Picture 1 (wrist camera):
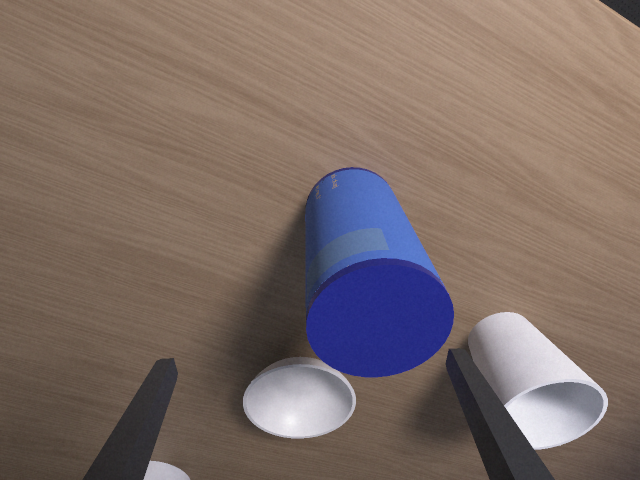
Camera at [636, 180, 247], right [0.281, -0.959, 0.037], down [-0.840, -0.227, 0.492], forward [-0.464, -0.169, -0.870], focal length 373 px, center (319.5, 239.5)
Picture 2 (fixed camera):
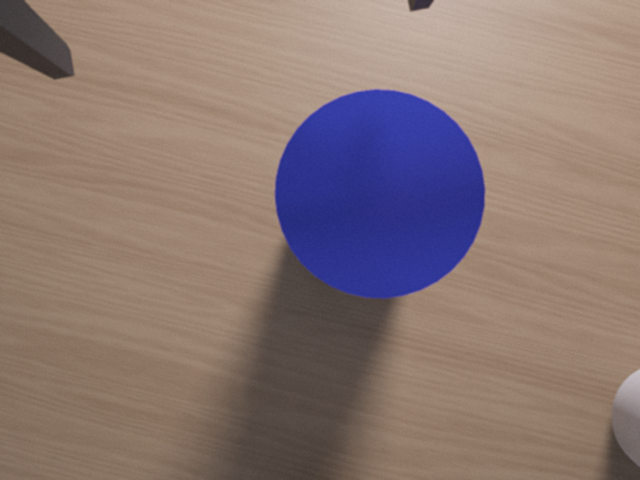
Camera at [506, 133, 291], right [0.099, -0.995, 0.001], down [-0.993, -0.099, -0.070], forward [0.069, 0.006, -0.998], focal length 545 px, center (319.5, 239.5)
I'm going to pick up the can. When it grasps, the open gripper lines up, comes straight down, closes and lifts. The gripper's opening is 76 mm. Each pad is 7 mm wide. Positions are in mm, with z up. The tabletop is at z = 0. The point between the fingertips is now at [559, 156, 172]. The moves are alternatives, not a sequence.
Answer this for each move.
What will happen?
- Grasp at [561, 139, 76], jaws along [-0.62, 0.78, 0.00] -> It slips out as the fingers close.
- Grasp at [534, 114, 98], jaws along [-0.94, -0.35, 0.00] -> It's held firmly, and lifts cleanly.
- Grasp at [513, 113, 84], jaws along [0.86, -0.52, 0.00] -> A finger hits the can on the way in.
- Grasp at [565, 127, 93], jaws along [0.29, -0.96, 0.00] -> It slips out as the fingers close.
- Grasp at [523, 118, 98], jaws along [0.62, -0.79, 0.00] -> A finger hits the can on the way in.
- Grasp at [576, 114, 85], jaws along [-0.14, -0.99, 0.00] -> The fingers miss it, and close on air.
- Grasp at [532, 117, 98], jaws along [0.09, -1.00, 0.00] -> It's held firmly, and lifts cleanly.
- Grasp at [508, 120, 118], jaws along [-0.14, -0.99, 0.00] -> It slips out as the fingers close.
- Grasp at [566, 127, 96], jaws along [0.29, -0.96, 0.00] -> It slips out as the fingers close.
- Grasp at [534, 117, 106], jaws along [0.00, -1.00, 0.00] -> It's held firmly, and lifts cleanly.
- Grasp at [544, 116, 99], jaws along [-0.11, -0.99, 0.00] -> It's held firmly, and lifts cleanly.
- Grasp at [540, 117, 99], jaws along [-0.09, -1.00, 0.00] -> It's held firmly, and lifts cleanly.
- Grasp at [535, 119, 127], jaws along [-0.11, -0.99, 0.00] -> The fingers miss it, and close on air.
